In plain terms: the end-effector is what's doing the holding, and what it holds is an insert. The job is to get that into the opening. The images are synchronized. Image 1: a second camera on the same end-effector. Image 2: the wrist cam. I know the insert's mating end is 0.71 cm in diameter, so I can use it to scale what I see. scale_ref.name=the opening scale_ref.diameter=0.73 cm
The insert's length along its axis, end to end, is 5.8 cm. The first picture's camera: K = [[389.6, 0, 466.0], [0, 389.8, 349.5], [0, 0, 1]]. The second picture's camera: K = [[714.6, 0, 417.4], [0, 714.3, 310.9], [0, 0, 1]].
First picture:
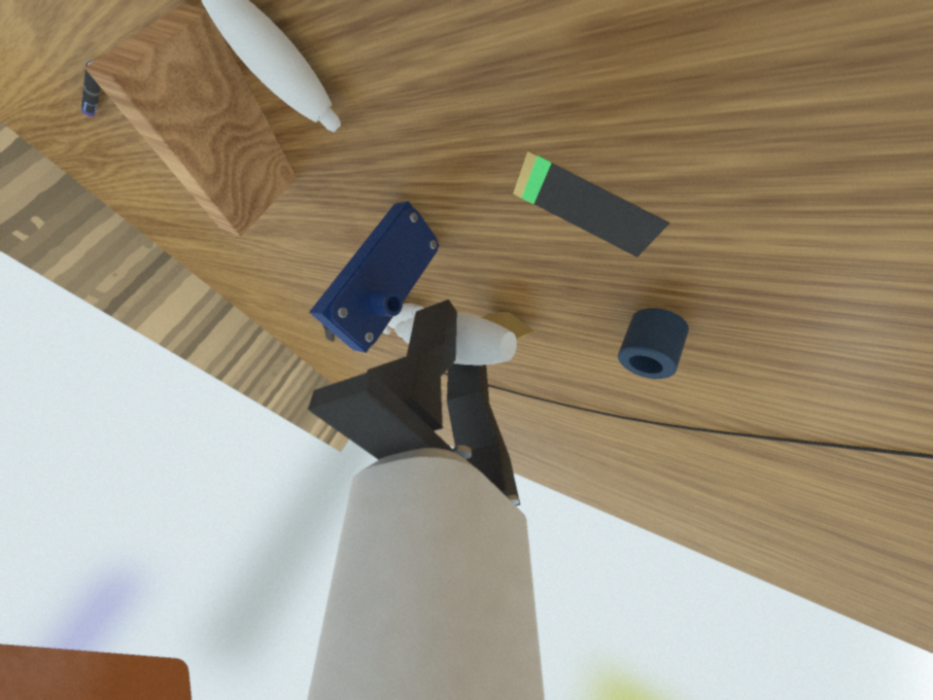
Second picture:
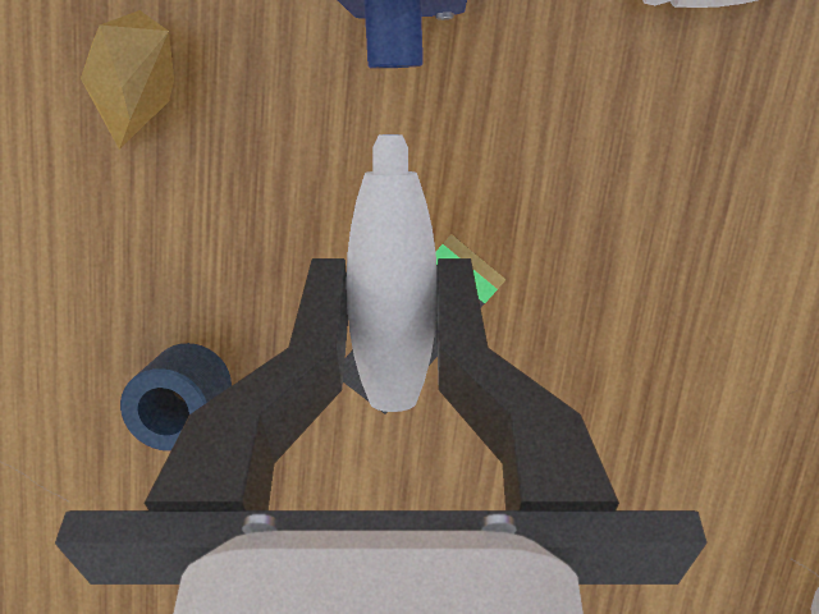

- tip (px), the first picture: (398, 328)
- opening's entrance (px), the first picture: (393, 304)
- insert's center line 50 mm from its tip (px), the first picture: (490, 343)
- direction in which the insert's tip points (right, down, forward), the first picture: [-0.77, -0.14, 0.63]
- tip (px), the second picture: (390, 134)
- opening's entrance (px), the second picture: (395, 66)
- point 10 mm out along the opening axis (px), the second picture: (397, 115)
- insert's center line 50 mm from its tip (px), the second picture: (392, 369)
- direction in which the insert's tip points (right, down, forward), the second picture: [0.00, -0.96, -0.28]
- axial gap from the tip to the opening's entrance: 0.0134 m
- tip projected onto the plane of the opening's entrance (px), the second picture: (386, 64)
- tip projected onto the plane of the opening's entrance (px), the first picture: (380, 326)
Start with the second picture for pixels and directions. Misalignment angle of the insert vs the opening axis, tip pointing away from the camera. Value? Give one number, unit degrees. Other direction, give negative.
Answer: 0
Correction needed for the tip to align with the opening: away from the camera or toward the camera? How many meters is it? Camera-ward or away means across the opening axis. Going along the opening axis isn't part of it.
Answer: away, 0.0126 m
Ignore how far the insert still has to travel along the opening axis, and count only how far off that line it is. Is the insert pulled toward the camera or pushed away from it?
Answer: pulled
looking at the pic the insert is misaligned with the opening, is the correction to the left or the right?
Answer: to the right
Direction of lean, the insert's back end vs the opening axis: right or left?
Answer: left
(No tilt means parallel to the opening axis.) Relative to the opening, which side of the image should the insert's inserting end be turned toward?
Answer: Left
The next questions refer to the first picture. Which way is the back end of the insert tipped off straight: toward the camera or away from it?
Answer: The back end is tipped away from the camera.
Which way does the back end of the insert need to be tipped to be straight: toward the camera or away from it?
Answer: The back end needs to be tipped toward the camera.
